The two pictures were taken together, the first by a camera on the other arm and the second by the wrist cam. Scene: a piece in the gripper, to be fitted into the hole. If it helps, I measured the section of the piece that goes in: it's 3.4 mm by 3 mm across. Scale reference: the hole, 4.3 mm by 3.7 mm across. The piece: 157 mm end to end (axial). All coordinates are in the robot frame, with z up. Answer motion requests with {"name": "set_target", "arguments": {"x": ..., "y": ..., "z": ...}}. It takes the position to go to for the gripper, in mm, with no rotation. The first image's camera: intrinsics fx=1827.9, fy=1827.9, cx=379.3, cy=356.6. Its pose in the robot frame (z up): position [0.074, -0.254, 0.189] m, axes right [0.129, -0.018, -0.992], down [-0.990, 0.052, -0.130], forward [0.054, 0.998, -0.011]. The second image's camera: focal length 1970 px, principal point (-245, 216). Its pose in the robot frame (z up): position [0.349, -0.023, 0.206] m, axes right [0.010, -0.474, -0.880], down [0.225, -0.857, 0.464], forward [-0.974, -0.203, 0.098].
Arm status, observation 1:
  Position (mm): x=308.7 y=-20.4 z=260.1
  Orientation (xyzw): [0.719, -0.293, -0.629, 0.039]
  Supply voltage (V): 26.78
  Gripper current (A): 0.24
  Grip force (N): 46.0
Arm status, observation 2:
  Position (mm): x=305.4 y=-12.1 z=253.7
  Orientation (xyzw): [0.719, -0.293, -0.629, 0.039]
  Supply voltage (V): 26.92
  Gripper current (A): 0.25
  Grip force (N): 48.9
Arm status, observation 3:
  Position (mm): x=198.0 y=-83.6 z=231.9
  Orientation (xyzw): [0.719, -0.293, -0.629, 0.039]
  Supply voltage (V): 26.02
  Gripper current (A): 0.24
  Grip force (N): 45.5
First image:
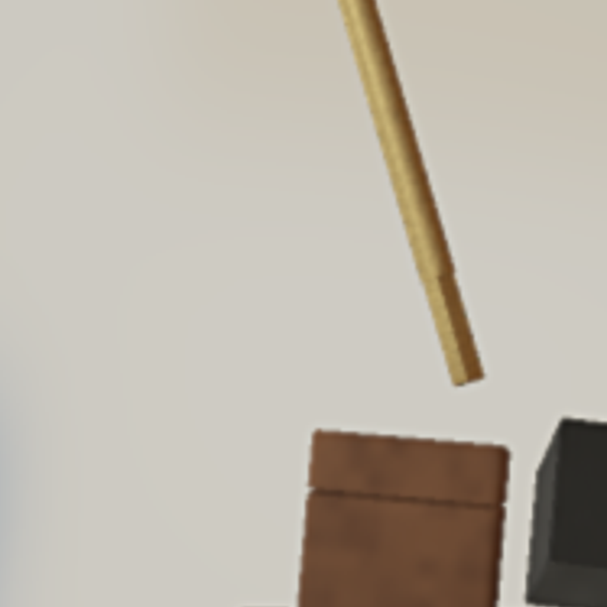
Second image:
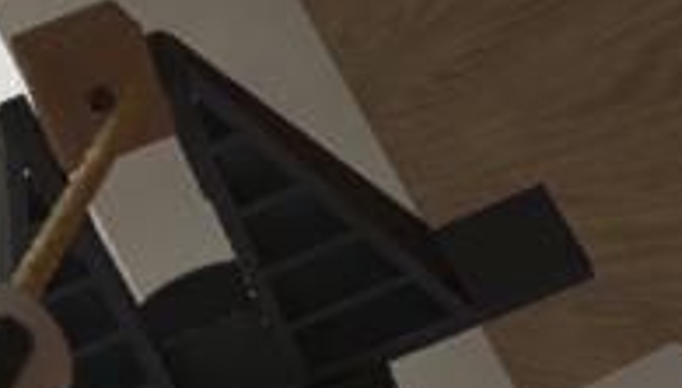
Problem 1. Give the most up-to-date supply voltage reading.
26.02 V
